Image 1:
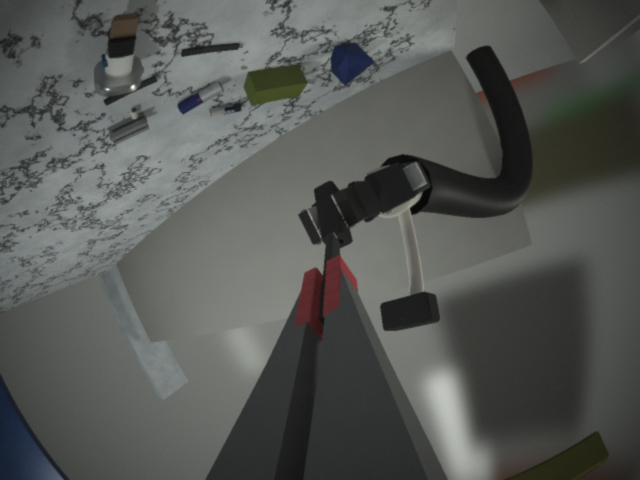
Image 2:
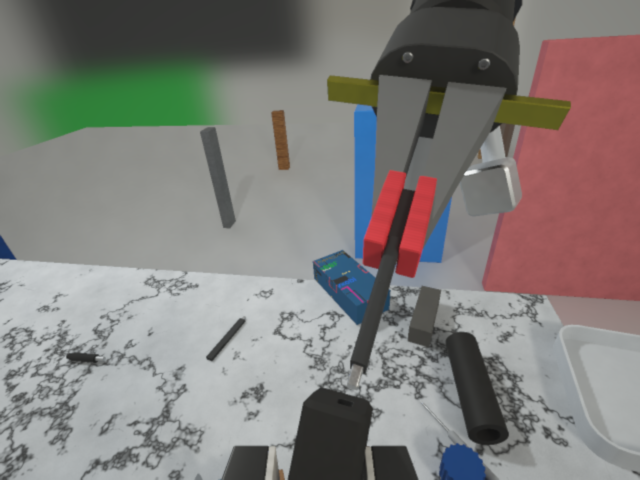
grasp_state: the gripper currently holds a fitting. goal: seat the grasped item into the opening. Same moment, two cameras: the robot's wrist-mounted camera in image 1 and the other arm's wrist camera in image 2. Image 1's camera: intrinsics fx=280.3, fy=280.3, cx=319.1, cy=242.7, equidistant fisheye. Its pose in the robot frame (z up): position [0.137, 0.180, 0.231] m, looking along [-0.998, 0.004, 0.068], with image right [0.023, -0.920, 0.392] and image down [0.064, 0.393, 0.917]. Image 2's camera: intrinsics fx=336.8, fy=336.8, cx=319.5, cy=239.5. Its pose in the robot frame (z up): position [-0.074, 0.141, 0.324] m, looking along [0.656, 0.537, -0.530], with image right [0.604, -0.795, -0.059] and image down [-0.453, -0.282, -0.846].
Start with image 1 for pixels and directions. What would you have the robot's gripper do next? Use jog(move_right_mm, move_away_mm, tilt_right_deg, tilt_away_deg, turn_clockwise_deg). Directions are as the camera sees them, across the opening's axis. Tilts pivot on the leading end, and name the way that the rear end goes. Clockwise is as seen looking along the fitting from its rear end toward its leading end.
jog(3.4, 9.1, 5, 26, 1)
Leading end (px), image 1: x=333, y=236
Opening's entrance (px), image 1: x=340, y=242
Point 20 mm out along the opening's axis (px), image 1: x=345, y=269
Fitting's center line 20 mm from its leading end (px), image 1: x=332, y=252
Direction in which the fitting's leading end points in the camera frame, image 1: [0.06, -0.46, 0.89]
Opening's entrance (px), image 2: x=345, y=402
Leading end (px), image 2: x=352, y=387
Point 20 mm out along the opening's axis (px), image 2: x=360, y=319
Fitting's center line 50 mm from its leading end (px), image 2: x=394, y=243
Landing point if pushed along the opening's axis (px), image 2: x=351, y=393
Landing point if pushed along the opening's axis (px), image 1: x=333, y=233
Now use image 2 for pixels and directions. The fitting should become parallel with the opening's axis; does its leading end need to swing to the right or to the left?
Right
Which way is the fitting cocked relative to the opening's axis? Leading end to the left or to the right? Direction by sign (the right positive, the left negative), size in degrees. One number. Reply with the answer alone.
-6.4
